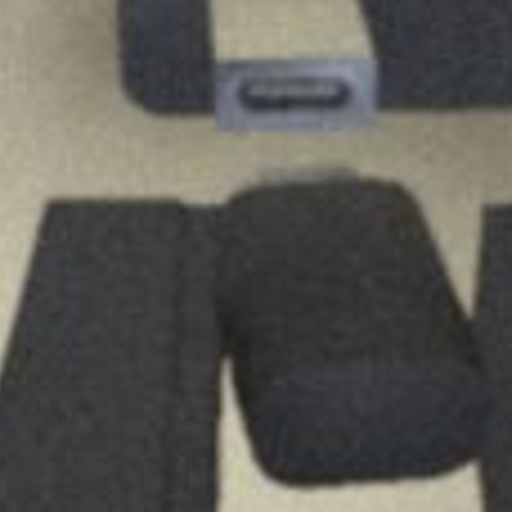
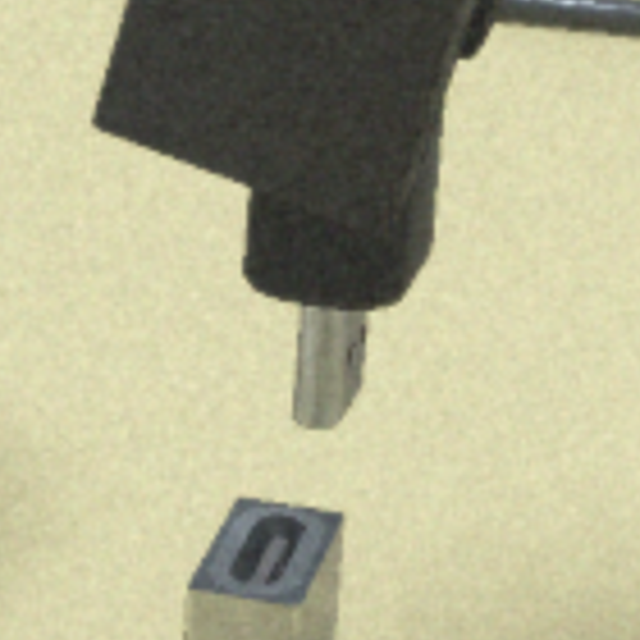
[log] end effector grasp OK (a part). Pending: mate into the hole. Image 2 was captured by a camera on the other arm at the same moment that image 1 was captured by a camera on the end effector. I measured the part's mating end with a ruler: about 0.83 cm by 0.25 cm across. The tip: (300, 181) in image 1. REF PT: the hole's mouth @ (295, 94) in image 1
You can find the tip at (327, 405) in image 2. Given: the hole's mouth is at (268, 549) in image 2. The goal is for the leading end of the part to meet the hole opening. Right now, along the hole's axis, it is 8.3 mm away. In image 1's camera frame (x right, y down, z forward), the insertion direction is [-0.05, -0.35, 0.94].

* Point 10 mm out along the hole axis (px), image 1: (305, 159)
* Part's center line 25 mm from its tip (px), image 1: (365, 406)
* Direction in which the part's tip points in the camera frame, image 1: [-0.12, -0.34, 0.93]
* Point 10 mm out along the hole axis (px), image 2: (280, 364)
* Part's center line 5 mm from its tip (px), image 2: (335, 309)
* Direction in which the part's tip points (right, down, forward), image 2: [-0.08, 0.99, 0.10]
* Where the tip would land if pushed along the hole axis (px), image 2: (316, 559)
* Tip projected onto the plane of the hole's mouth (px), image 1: (292, 126)
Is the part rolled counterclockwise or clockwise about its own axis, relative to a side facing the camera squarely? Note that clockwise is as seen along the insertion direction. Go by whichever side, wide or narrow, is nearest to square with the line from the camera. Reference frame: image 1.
Clockwise
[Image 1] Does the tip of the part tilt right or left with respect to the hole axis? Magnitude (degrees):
Left, 4°
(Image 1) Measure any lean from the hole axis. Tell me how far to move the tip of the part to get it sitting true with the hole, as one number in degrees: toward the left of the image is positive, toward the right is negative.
-4°
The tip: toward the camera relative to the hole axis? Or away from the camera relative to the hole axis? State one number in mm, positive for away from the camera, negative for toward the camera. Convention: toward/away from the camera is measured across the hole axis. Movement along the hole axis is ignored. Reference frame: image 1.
2.5
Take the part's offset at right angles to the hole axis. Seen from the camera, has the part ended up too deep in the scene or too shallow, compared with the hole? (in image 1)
Too deep
